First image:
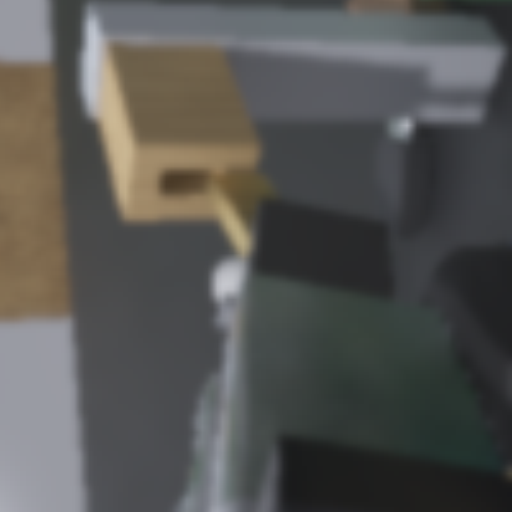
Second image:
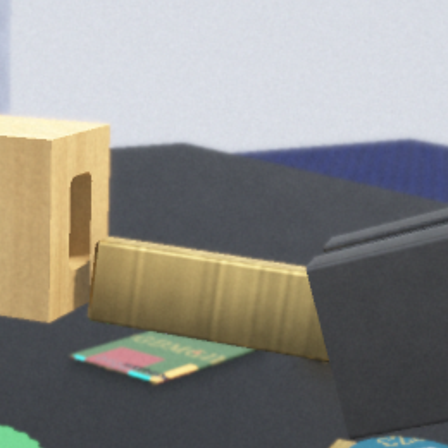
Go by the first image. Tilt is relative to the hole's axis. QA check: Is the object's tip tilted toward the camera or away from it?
The tip is tilted 7° away from the camera.
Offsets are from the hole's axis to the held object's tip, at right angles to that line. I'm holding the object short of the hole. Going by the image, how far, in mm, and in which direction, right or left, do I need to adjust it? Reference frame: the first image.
7 mm, left
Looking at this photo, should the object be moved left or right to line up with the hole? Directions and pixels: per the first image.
It should be moved left.
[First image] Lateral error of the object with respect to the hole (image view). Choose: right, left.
Right
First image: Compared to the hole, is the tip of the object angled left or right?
Left.
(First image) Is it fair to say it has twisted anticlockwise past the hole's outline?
No
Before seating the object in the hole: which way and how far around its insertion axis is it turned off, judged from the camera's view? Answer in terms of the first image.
clockwise 4°
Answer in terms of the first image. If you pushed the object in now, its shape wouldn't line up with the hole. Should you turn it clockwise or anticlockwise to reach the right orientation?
Turn it anticlockwise.
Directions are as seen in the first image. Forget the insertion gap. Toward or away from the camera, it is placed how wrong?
Too far away from the camera
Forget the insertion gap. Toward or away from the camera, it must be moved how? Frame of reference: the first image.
Toward the camera
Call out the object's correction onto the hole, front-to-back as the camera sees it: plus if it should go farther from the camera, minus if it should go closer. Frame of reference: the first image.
-2 mm
